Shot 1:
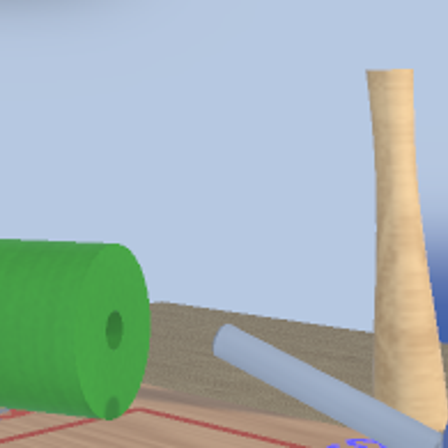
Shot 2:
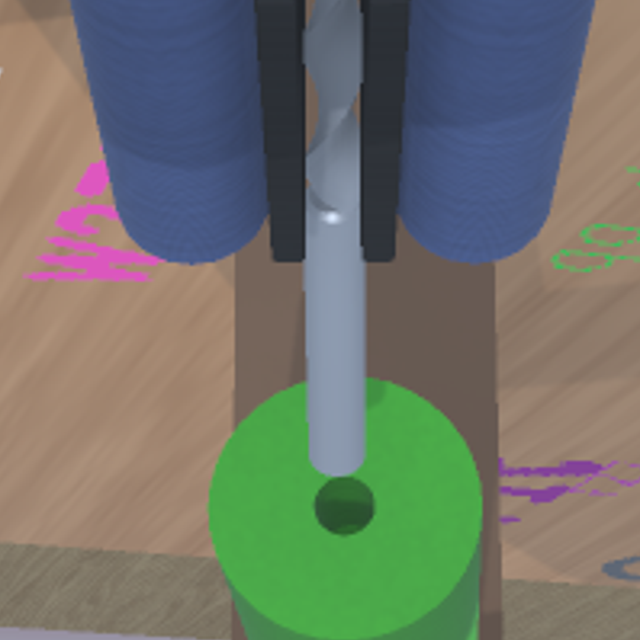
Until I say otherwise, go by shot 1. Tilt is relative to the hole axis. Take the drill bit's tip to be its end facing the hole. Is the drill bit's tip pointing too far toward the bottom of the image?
No
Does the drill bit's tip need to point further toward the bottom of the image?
Yes
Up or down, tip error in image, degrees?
Up 22°
